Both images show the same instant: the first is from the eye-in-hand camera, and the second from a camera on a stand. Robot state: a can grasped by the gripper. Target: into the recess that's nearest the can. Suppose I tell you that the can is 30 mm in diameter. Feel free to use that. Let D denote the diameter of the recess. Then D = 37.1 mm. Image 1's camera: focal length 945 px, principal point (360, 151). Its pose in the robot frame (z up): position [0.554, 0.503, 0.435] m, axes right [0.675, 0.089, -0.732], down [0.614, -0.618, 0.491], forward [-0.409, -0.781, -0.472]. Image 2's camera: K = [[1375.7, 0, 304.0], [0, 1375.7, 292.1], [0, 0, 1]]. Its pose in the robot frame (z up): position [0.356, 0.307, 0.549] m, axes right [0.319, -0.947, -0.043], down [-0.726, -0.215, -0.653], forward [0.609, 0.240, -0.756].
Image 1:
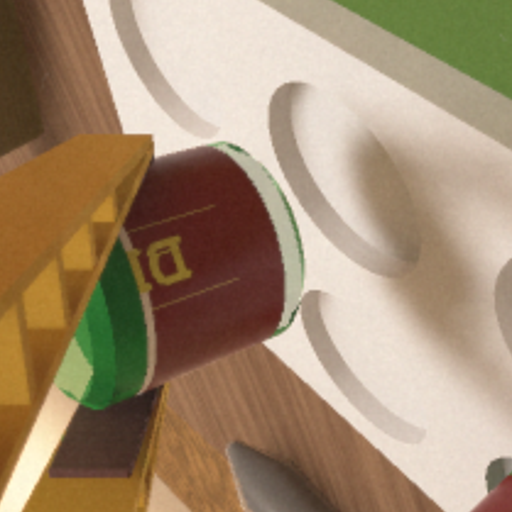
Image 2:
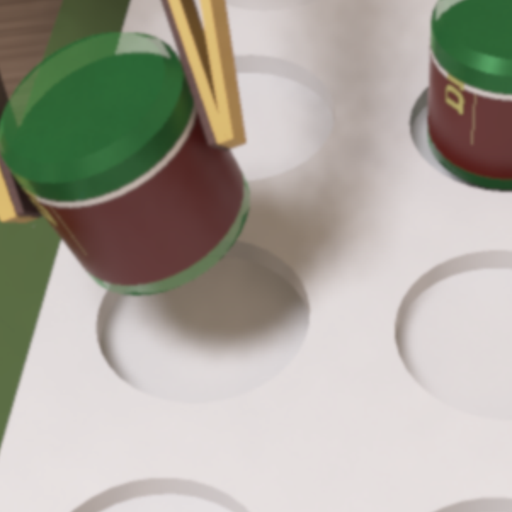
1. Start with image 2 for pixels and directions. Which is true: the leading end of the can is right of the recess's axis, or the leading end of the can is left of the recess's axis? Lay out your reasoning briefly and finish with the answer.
Leading end at (168, 228), recess at (203, 316)
Gap along the axis ≈ 19.3 mm
Pushed straight in, it lands at (181, 304)
Its miss has a component of 18.9 px left
Scale that way ≈ 5.79 px/mm
Offset = 18.9 / 5.79 = 3.3 mm
Answer: Left
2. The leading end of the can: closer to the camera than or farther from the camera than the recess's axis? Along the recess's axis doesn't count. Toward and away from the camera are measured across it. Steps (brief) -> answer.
Image 2: leading end at (168, 228), recess at (203, 316)
Image 1: leading end at (252, 236), recess at (340, 182)
Let g be the gap along the axis, d the offset away from image 2's camera, and s the offset to the right in image 2
s ≈ -3.3 mm
In image 2 it looks 15.1 mm out along the axis: 0.65 g + 0.76 d + 0.01 s = 15.1
In image 1 it looks 15.2 mm out along the axis: 0.9 g - 0.36 d + 0.25 s = 15.2
Solving: g = 19.2 mm, d = 3.5 mm
Answer: Farther
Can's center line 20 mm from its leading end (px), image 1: (129, 277)
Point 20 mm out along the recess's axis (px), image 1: (242, 248)
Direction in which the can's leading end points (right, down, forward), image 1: [0.77, -0.23, 0.60]
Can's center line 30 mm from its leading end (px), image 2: (87, 102)
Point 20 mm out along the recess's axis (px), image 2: (190, 237)
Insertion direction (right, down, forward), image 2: [0.04, 0.65, 0.76]
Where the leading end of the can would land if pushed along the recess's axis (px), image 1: (348, 171)
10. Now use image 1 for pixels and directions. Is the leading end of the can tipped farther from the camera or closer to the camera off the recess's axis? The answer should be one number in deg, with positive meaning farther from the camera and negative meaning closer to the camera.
10
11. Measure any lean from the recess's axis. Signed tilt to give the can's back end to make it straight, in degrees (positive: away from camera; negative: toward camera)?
+10°
